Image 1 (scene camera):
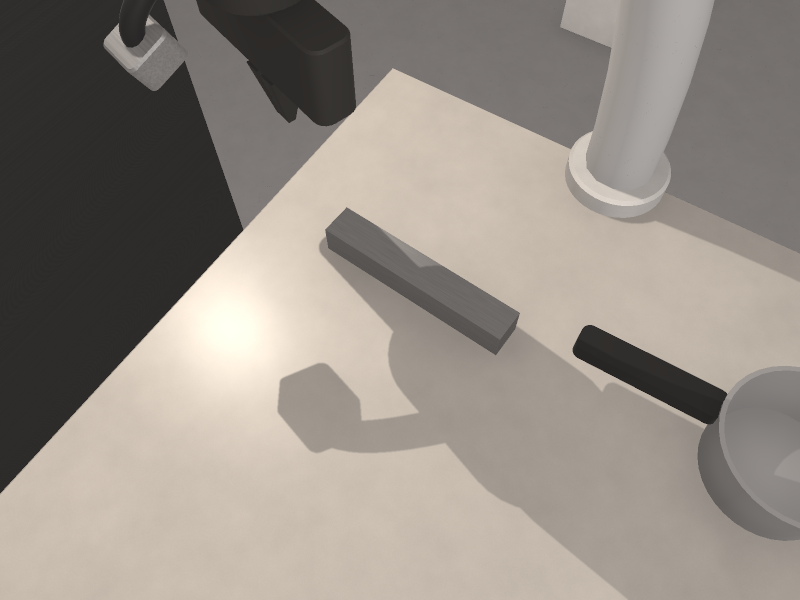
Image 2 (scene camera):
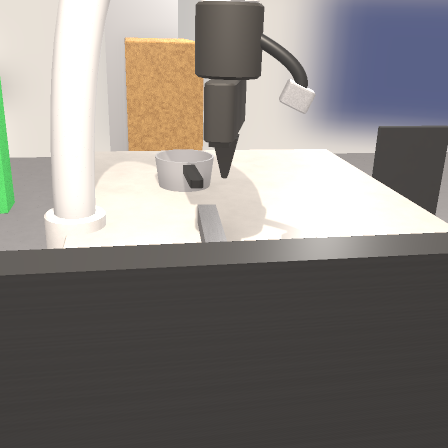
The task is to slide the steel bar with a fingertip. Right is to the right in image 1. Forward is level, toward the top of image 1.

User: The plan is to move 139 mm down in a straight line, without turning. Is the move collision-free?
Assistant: No
